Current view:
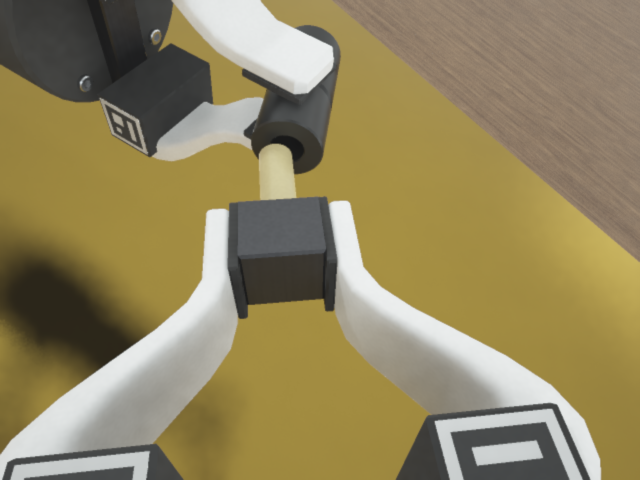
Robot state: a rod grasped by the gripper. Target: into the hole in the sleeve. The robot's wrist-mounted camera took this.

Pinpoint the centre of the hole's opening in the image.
[286, 149]
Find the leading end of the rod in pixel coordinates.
[275, 157]
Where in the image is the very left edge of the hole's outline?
[270, 144]
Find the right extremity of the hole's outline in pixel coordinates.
[303, 154]
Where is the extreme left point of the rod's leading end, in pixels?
[259, 155]
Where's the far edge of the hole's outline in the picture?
[283, 161]
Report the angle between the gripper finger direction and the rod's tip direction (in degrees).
0
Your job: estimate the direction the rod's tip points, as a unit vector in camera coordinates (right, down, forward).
[-0.11, -0.75, 0.65]
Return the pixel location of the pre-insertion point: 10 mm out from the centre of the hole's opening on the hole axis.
[279, 179]
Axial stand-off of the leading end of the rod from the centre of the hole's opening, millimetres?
2.4 mm
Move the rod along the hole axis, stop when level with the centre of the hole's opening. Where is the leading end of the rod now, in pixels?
[277, 150]
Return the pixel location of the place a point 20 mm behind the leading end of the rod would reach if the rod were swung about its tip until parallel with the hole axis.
[258, 222]
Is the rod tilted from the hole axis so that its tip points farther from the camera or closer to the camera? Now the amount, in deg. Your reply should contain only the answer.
8° farther
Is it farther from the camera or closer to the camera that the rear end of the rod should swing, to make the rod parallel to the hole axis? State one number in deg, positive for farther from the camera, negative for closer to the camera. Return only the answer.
+8
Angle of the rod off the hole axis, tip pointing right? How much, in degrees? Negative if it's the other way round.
-12
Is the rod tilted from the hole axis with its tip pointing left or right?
Left
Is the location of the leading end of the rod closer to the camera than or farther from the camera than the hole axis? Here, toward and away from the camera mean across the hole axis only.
Farther
